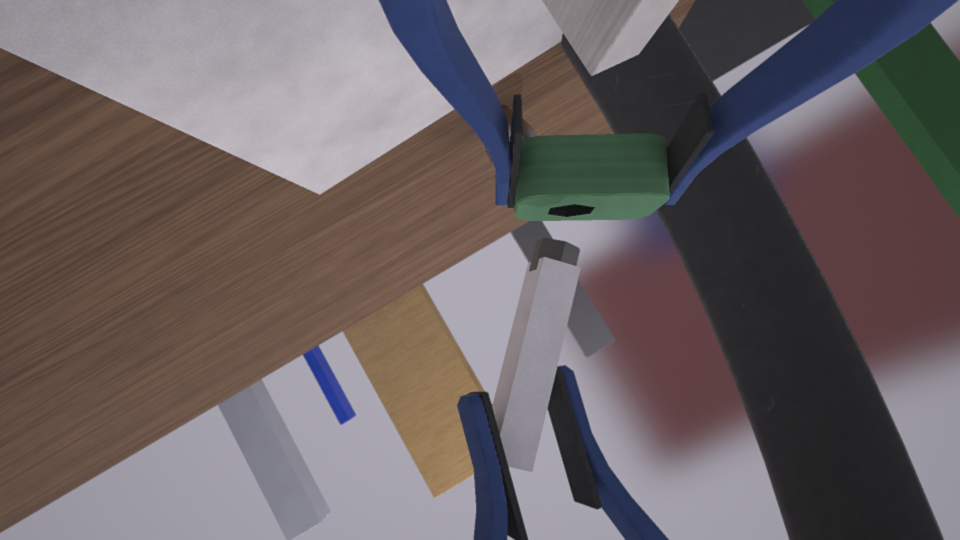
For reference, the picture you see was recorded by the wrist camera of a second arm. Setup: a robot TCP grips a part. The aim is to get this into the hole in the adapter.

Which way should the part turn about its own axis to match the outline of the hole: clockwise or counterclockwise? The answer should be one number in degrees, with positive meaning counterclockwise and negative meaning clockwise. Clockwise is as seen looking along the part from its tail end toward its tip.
12

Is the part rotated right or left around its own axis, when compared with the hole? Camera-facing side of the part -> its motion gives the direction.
right

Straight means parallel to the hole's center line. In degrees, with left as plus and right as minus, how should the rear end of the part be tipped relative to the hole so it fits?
-15°

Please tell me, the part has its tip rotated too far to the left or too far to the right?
Too far to the right.

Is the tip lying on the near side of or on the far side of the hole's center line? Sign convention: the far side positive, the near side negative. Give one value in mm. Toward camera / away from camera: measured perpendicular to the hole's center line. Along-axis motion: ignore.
-3

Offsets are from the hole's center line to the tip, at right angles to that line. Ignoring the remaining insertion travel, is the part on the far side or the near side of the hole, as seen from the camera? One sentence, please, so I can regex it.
It is on the near side.

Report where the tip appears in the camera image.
(558, 244)

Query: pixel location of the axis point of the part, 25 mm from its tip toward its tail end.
(536, 333)

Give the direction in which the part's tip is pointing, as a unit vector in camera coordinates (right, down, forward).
[0.25, -0.96, 0.13]

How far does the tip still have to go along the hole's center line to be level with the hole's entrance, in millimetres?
10 mm

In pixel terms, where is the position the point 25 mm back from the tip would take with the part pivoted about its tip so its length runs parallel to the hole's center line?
(561, 336)

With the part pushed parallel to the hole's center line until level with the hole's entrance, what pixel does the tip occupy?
(557, 208)
